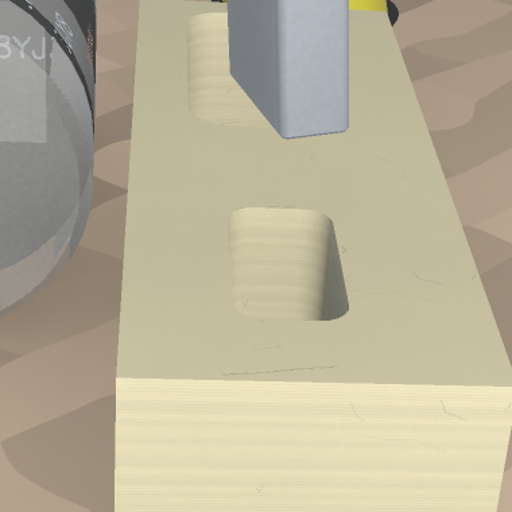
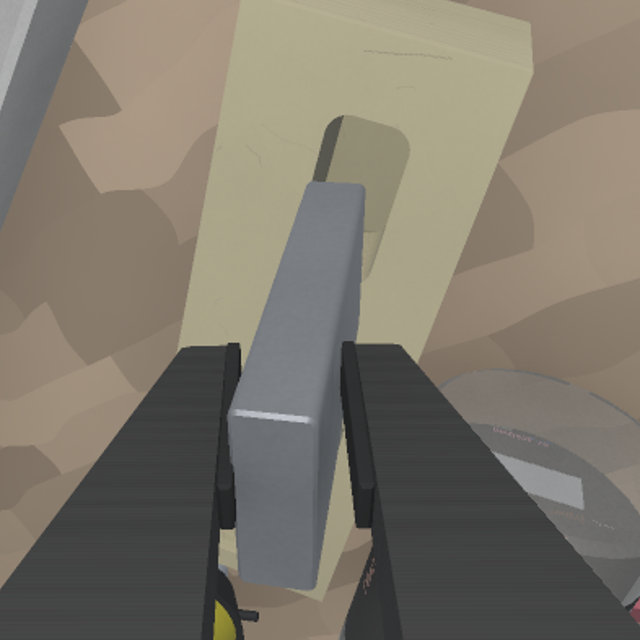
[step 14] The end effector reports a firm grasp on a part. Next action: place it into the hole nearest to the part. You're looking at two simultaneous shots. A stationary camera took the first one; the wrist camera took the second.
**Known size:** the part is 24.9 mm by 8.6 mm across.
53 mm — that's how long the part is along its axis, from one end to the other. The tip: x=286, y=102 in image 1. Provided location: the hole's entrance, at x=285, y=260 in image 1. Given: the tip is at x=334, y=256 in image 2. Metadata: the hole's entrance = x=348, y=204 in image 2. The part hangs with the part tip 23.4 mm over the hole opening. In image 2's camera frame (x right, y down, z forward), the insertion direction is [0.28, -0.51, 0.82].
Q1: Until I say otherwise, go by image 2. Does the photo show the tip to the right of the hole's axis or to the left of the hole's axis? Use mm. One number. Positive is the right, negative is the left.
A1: 1.4
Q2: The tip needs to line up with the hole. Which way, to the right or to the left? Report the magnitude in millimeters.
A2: 1.4 mm left
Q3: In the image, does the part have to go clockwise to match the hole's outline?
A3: Yes.
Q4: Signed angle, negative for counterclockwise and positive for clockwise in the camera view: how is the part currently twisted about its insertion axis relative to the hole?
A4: -13.0°
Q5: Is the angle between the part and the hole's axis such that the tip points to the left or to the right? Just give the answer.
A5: Left
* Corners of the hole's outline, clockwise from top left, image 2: x=330, y=109, x=416, y=134, x=364, y=290, x=289, y=266
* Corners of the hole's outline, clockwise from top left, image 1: x=226, y=206, x=330, y=210, x=352, y=321, x=233, y=318
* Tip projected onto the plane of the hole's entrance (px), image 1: x=274, y=265
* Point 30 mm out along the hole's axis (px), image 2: x=313, y=280
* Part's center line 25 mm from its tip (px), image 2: x=311, y=351
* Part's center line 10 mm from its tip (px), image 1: x=285, y=24
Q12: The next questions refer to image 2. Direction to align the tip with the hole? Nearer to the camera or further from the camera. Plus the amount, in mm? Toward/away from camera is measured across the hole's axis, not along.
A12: 1.6 mm further
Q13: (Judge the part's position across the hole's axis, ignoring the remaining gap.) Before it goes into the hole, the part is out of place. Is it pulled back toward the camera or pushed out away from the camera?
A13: Pulled back
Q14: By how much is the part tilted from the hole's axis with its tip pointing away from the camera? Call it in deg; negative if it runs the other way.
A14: -1.7
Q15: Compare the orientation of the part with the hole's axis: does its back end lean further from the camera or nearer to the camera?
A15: Further
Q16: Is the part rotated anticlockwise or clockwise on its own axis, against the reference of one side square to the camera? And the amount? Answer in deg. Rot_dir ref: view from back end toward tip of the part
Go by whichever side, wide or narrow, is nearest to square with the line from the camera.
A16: 10.3° anticlockwise
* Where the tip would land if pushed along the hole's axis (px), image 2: x=359, y=200
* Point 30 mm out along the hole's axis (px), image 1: x=302, y=49
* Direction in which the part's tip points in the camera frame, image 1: [0.00, 0.88, 0.48]
